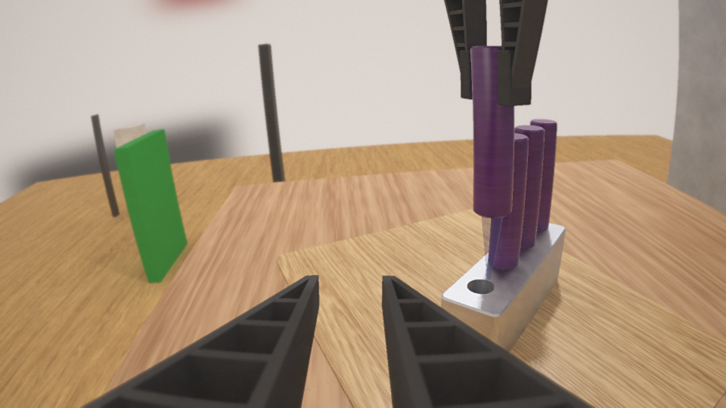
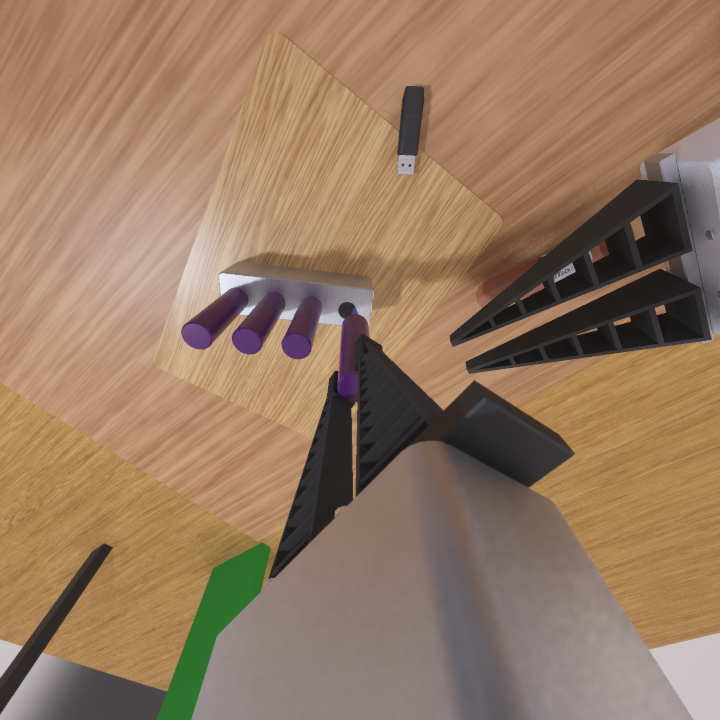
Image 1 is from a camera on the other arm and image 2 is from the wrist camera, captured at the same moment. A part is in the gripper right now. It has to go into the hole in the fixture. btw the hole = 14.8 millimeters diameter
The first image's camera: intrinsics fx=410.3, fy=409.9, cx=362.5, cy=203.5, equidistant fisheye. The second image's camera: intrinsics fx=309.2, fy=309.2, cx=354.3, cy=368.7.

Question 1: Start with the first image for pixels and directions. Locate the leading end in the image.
x=488, y=278
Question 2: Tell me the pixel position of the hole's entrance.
x=480, y=286
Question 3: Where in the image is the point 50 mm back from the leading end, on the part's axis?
x=493, y=181
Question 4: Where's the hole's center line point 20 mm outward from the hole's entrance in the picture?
x=483, y=252
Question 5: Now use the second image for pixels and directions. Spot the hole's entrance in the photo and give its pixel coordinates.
x=347, y=310
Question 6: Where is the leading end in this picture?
x=354, y=307
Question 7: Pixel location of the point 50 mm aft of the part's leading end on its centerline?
x=355, y=335
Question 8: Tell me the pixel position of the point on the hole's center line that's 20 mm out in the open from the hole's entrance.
x=346, y=319
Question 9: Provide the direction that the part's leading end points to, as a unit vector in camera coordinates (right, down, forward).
[-0.01, -0.52, 0.86]
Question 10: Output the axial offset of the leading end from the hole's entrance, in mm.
9.6 mm
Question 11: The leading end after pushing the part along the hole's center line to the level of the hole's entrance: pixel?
x=354, y=304
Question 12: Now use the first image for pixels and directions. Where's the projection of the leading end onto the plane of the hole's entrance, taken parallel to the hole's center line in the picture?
x=487, y=294
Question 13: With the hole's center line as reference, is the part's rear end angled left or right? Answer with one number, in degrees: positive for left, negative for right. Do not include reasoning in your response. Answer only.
1
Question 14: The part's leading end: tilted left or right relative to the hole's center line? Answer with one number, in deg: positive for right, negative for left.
1
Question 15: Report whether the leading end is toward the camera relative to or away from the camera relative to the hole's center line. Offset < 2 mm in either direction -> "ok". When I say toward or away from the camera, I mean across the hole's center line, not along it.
Toward
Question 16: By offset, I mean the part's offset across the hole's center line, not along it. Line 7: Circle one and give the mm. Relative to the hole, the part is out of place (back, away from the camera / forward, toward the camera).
Forward, toward the camera, 7.4 mm
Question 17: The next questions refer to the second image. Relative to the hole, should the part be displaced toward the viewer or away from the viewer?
Away from the viewer
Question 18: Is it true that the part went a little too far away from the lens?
No
